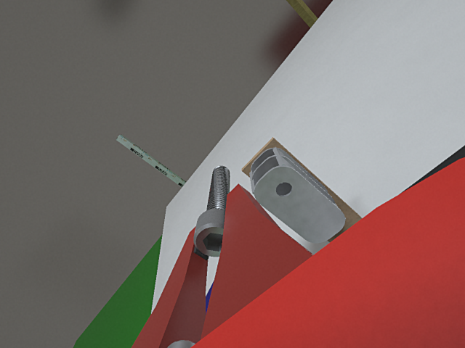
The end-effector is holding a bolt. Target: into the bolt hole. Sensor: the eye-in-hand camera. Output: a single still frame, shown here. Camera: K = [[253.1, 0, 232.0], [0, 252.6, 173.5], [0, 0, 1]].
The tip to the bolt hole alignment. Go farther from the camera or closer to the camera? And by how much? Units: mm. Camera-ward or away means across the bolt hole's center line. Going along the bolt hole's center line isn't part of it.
26 mm farther
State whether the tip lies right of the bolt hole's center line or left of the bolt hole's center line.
Left
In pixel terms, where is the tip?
(221, 173)
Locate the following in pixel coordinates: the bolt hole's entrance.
(284, 189)
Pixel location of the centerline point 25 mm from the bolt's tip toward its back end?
(219, 195)
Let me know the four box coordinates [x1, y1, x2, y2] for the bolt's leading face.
[212, 165, 229, 180]
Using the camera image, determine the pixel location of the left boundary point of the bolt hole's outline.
(275, 191)
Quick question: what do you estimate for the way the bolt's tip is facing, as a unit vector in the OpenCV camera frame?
[0.00, -0.43, 0.90]
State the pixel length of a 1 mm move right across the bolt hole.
1.6
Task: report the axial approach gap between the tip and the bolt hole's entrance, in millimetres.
14
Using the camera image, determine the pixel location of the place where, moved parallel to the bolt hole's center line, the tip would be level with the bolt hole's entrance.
(222, 163)
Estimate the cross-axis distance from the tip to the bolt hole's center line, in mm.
44
